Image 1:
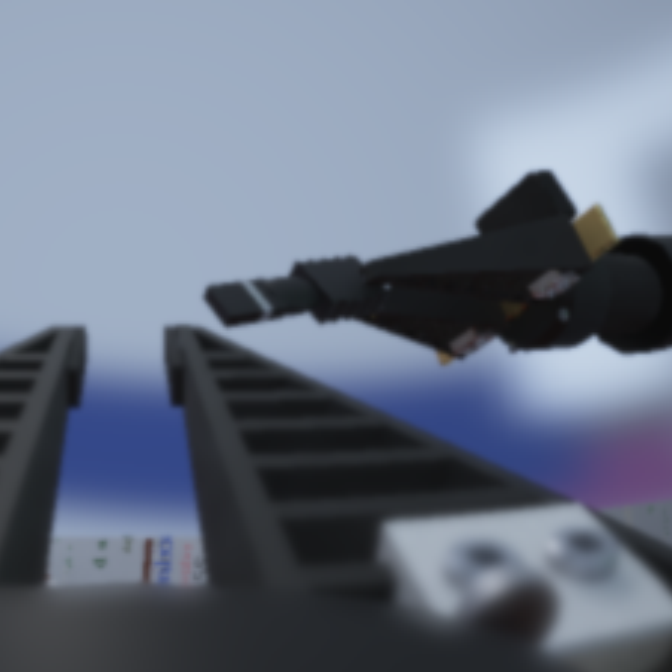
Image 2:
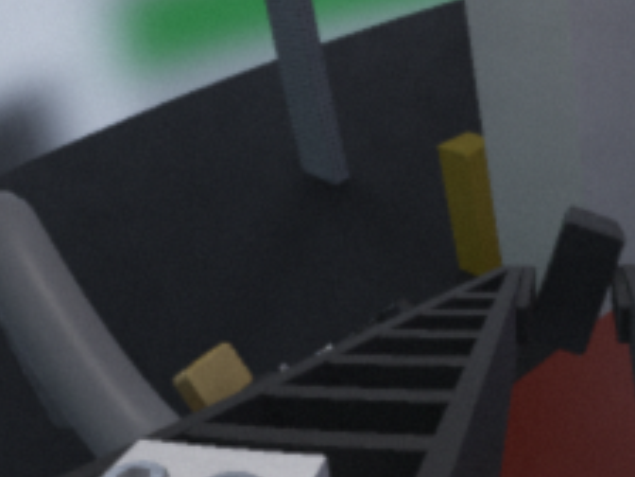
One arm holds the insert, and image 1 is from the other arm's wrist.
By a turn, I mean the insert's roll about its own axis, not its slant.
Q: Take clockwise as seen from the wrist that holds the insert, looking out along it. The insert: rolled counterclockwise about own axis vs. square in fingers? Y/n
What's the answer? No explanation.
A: No
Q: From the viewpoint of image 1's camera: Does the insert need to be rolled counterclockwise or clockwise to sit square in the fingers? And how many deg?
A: Clockwise, 19 degrees
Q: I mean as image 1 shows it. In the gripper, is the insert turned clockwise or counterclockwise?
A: Counterclockwise
